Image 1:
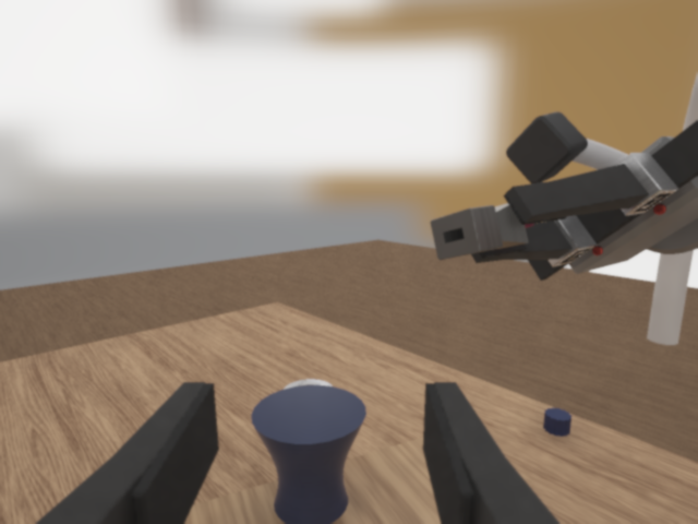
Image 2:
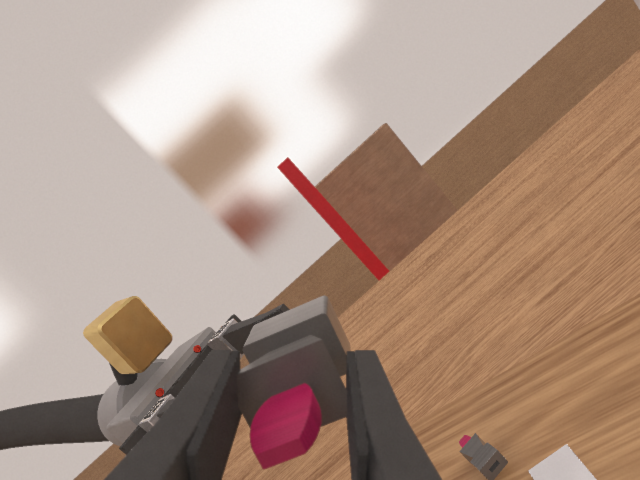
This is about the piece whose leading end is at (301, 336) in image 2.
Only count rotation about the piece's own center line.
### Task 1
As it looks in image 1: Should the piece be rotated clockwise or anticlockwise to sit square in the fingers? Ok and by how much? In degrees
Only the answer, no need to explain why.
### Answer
24° anticlockwise
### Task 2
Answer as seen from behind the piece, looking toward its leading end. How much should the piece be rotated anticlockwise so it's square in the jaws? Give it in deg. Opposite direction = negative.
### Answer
-24
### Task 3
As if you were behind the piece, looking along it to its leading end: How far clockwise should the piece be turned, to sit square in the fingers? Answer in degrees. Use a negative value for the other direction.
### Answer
24
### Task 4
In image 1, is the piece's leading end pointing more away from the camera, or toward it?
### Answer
toward
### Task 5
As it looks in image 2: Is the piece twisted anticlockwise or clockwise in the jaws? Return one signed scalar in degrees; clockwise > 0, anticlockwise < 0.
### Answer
-24
